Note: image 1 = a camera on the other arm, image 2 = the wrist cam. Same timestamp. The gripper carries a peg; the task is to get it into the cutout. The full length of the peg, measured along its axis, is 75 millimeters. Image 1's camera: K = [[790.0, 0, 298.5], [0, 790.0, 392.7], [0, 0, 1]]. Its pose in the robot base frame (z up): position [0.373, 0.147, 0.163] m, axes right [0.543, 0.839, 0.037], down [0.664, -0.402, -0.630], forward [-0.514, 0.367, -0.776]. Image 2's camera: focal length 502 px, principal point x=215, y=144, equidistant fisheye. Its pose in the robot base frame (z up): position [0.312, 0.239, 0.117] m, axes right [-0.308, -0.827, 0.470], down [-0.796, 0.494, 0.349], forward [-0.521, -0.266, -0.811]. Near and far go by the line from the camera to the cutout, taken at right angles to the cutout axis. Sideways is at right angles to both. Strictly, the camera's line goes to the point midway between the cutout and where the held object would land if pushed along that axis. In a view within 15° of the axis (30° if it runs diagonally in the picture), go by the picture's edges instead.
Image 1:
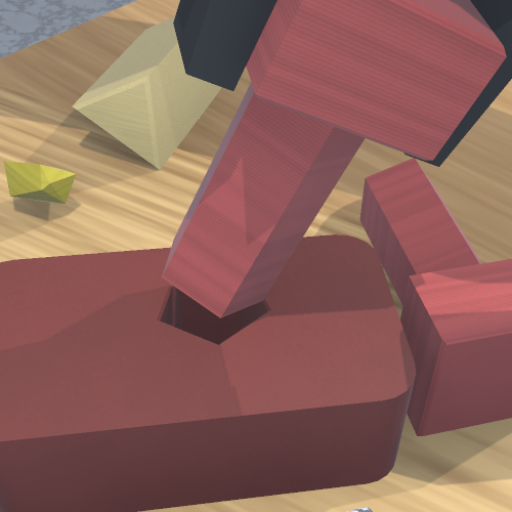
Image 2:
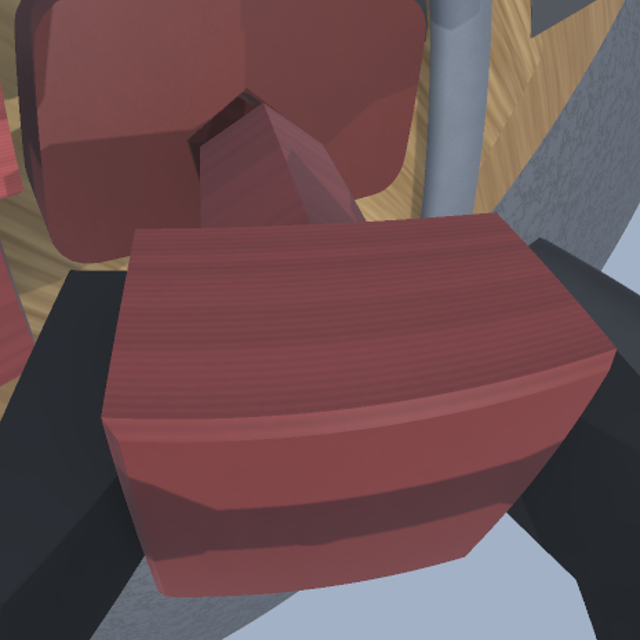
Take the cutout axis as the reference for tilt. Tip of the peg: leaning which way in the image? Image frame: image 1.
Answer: Left

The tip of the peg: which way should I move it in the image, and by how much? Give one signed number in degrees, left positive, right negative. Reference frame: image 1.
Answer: -26°

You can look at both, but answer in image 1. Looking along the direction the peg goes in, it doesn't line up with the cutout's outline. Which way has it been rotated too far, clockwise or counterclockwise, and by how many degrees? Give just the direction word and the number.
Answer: counterclockwise 3

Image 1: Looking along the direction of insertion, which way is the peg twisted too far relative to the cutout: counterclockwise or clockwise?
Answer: counterclockwise

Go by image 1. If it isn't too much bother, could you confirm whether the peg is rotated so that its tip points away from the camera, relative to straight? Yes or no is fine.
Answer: No

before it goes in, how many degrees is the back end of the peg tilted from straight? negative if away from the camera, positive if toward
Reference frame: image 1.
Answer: -2°

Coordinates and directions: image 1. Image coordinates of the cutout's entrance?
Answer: x=212, y=301

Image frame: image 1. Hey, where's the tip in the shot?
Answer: x=211, y=277

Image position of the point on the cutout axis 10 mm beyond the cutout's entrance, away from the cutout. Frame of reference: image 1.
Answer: x=210, y=269

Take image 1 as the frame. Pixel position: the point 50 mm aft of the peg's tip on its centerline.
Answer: x=318, y=85

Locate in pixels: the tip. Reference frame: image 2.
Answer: x=261, y=164

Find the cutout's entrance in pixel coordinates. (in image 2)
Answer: x=242, y=150

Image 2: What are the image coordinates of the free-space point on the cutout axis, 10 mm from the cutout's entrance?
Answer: x=267, y=168

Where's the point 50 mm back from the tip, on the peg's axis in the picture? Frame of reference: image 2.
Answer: x=308, y=342

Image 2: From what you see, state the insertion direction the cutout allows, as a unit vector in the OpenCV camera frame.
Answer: [-0.47, -0.35, 0.81]

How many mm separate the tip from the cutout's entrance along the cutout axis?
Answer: 7.7 mm

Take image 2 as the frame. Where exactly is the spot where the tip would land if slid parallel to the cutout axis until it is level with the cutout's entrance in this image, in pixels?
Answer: x=242, y=150

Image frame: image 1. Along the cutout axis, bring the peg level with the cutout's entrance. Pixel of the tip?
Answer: x=213, y=301

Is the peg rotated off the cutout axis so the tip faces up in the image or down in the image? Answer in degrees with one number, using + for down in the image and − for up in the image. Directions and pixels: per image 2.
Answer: -16

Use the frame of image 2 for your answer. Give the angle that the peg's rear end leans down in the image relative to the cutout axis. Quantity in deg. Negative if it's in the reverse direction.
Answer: 16

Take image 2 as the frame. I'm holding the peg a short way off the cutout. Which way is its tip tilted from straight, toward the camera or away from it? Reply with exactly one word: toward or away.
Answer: away

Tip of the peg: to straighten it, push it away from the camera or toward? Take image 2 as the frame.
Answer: Toward
